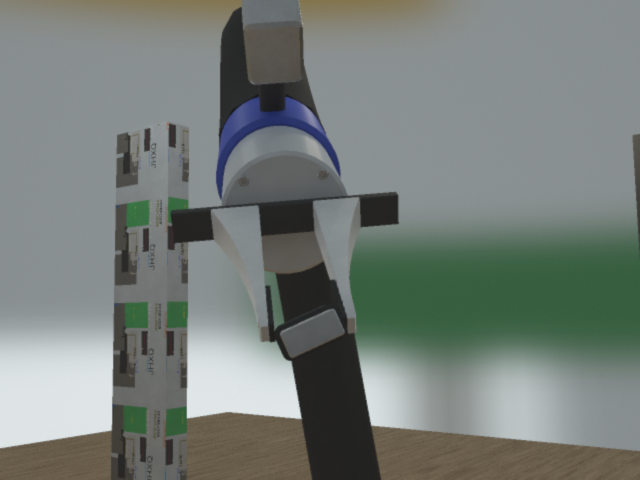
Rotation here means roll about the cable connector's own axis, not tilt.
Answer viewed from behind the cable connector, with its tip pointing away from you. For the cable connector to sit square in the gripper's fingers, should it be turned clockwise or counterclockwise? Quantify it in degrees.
19.1° counterclockwise

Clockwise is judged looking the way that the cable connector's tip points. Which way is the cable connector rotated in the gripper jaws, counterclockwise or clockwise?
clockwise

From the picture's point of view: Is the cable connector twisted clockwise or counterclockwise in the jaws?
counterclockwise
